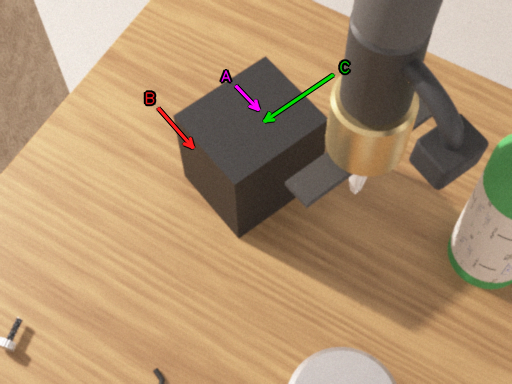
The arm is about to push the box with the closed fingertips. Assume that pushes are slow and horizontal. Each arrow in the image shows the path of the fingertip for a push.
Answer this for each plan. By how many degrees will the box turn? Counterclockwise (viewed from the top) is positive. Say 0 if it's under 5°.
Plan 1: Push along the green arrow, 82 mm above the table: 0
